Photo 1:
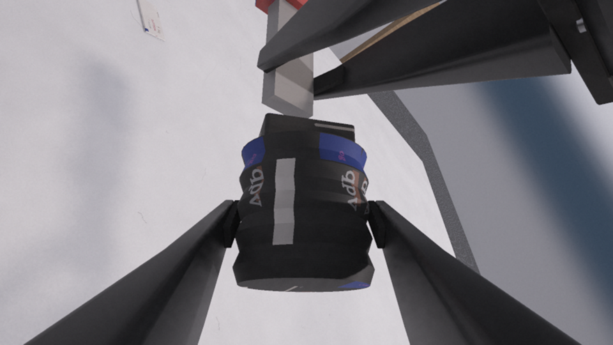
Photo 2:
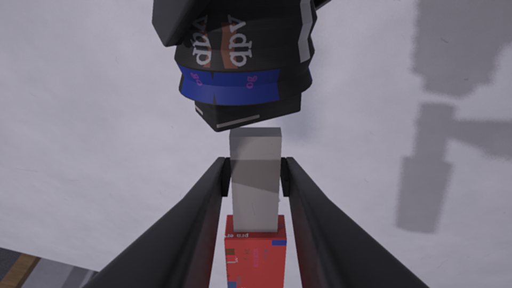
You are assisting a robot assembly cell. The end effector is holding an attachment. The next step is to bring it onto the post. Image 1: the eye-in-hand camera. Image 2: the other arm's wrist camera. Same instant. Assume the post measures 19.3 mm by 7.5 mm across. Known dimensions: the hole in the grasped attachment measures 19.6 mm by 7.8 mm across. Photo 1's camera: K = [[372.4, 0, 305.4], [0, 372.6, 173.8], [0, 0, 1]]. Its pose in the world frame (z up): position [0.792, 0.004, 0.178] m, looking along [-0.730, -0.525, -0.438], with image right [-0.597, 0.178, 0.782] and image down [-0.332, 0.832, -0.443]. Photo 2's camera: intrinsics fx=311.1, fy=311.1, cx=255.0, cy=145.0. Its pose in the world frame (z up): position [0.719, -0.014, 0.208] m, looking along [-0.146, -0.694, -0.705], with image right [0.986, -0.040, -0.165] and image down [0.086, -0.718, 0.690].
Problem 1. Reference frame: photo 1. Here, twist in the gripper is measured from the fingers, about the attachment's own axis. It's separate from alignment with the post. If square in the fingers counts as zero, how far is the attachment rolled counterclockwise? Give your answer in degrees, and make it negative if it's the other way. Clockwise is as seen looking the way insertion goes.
-15

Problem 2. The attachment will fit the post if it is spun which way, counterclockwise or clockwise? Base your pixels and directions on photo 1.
clockwise

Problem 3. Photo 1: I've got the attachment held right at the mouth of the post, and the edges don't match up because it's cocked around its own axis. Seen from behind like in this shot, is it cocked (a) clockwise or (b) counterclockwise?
b

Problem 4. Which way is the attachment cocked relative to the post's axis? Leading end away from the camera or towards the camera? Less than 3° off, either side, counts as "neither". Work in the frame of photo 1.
neither

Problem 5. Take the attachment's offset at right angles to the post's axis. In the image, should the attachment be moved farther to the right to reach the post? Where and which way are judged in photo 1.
No

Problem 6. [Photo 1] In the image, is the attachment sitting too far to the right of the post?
Yes

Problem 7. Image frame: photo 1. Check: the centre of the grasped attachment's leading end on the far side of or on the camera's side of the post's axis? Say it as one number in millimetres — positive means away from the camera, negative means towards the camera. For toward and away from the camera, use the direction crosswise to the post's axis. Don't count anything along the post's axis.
-3.2

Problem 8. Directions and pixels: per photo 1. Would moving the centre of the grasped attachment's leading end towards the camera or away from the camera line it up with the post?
Away

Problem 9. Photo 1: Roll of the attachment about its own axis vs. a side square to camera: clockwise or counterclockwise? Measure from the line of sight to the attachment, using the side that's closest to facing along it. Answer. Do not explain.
Clockwise
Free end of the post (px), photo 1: [288, 109]
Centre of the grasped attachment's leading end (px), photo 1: [304, 132]
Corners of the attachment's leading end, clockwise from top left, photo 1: [266, 111], [355, 124], [337, 149], [257, 139]
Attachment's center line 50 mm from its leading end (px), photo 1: [304, 276]
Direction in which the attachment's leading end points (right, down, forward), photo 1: [0.00, -0.92, 0.40]
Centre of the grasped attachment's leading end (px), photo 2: [247, 111]
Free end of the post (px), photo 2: [255, 131]
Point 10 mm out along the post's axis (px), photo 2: [255, 107]
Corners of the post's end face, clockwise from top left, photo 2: [230, 127], [280, 127], [282, 136], [229, 136]
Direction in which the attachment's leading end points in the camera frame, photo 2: [0.02, 0.86, 0.51]
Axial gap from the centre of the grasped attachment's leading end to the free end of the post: 11.5 mm
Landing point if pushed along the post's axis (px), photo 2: [248, 140]
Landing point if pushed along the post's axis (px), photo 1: [305, 105]

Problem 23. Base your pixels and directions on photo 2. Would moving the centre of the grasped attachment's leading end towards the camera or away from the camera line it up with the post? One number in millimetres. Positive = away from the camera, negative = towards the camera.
6.6

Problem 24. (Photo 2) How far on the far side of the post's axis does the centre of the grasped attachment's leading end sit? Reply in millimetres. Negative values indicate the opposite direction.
-6.6
